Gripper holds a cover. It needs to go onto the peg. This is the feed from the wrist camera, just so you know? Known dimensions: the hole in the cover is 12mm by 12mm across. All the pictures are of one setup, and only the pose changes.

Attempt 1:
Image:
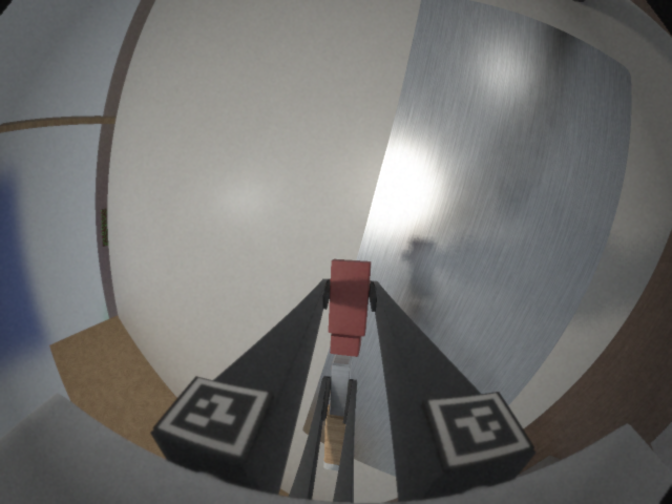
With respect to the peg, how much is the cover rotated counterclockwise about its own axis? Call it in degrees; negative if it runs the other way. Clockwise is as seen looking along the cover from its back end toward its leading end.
-1
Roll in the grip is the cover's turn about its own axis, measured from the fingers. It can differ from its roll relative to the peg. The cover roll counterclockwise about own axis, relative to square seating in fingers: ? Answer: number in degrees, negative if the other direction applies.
-7
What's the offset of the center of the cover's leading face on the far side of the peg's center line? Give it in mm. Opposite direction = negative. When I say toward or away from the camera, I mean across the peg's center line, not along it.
-1
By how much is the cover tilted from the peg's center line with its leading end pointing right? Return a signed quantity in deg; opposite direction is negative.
0
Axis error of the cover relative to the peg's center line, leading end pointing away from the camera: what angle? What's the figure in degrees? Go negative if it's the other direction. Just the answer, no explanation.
-6
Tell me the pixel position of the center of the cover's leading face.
(346, 349)

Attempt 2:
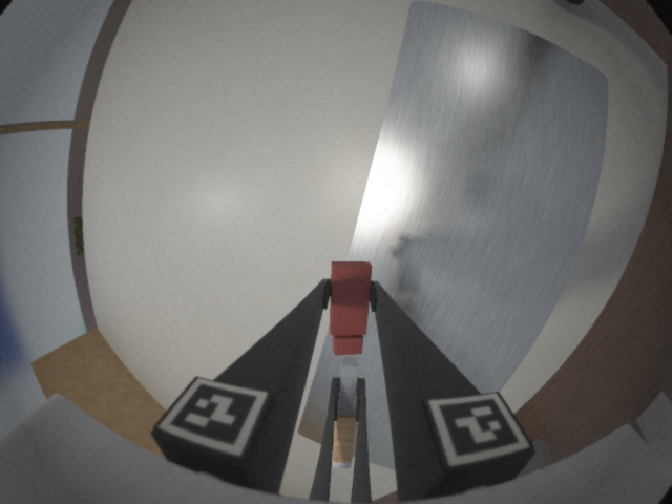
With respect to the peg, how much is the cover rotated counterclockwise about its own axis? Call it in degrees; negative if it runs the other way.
9
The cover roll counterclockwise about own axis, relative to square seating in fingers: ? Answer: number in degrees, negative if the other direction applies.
9
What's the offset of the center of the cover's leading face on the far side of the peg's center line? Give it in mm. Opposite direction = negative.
-1
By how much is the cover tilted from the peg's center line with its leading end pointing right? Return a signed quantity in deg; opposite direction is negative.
-1
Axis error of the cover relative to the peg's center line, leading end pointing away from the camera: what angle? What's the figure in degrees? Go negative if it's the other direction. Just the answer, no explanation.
0
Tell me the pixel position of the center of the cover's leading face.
(346, 347)

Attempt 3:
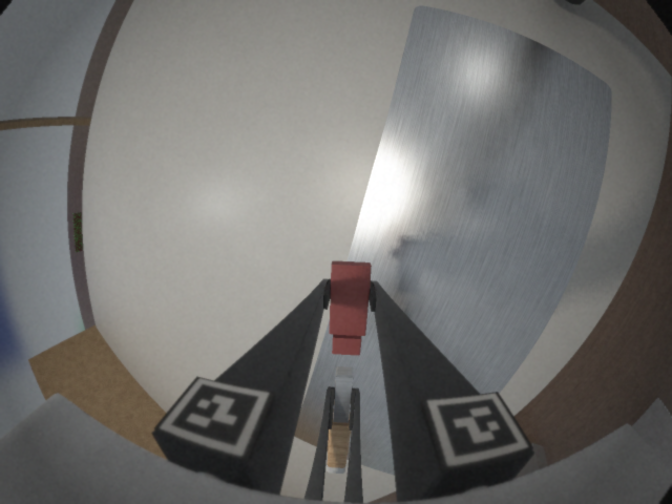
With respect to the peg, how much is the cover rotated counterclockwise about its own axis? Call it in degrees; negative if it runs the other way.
0
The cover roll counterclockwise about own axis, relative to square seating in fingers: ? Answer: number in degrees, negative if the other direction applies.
0
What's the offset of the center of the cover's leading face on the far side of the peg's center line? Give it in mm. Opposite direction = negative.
0
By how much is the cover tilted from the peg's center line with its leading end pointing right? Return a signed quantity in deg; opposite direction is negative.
0
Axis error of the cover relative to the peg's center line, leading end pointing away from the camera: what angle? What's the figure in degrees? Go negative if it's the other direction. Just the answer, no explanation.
0
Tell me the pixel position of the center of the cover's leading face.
(346, 347)
